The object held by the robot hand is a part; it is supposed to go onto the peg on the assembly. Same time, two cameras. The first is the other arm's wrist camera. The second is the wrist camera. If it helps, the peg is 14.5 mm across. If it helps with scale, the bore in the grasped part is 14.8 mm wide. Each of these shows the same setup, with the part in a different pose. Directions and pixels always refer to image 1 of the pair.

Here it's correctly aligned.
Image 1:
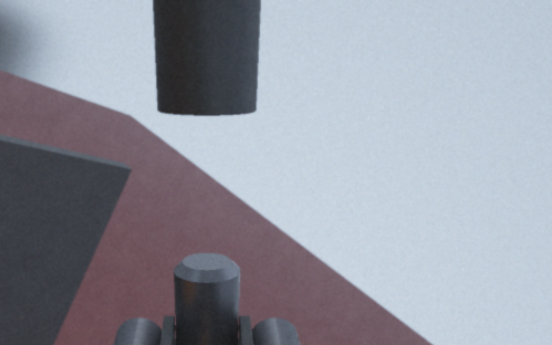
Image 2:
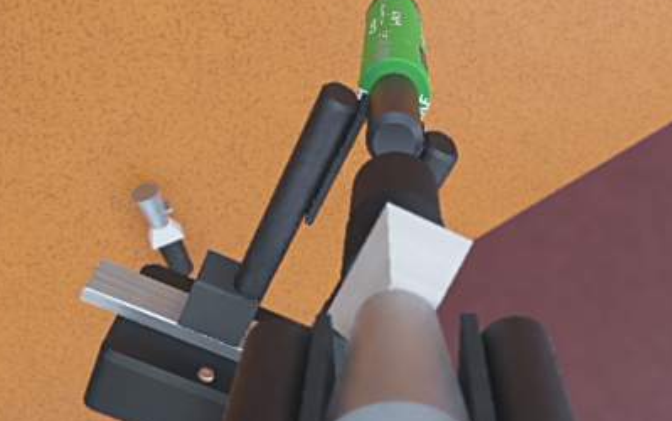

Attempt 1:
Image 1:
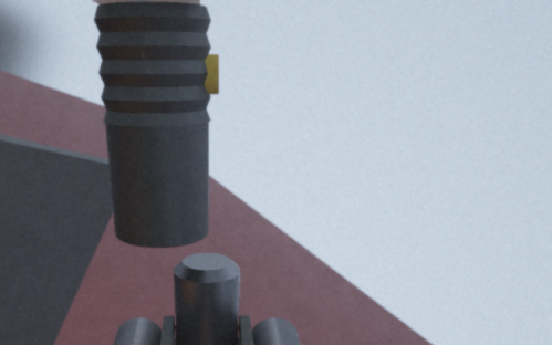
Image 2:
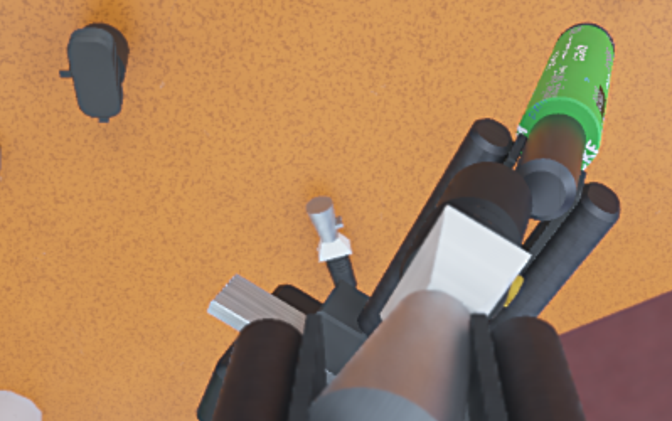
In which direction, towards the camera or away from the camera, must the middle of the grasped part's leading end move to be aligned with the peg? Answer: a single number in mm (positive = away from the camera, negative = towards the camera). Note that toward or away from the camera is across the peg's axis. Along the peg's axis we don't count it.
4
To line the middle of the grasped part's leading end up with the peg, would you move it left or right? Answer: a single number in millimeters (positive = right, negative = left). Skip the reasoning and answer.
9
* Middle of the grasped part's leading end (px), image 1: [162, 233]

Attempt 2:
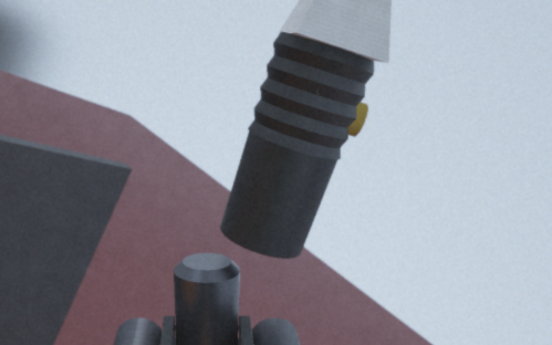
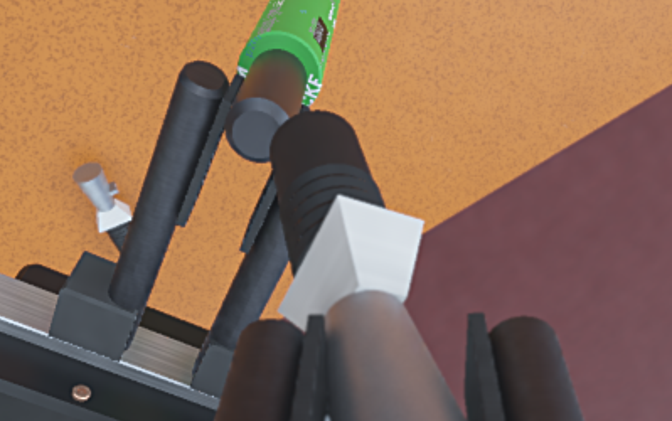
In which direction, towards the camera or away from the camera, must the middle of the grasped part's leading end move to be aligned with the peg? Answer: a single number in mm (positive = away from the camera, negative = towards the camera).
-4
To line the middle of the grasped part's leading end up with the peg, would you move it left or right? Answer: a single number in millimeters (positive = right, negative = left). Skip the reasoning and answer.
-12
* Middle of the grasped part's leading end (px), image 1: [260, 239]

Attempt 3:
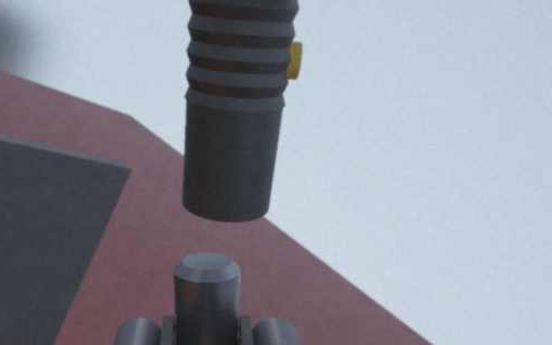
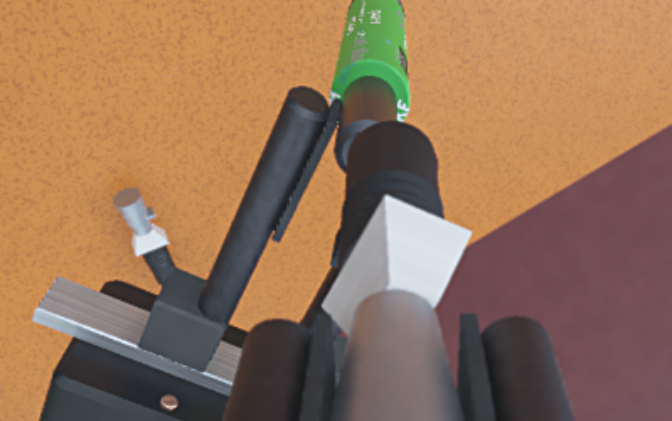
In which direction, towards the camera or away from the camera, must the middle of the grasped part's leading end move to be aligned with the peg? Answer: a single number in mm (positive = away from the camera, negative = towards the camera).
-5
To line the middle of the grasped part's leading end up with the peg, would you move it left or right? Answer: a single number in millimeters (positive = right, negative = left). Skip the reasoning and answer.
-4
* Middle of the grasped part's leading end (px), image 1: [225, 205]
